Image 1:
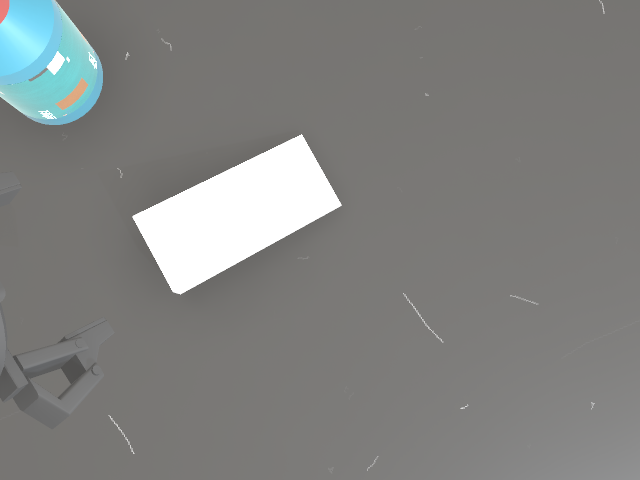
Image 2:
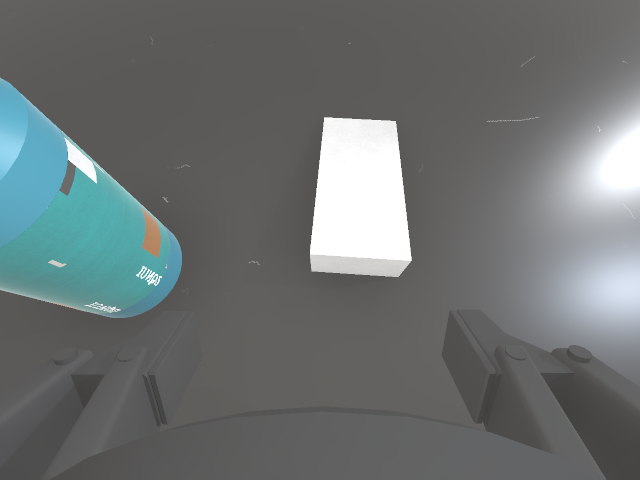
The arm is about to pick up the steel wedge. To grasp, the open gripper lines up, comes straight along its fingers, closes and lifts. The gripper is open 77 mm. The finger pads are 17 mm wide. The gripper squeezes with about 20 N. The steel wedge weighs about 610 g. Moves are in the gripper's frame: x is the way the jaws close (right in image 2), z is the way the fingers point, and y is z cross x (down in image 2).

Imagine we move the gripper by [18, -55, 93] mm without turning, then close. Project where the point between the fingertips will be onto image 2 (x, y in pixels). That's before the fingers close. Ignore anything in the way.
[355, 127]

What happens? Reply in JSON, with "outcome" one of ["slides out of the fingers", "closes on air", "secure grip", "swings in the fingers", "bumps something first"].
{"outcome": "closes on air"}

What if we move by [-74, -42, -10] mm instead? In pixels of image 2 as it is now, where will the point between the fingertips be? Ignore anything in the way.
[6, 217]

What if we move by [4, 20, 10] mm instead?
[332, 359]
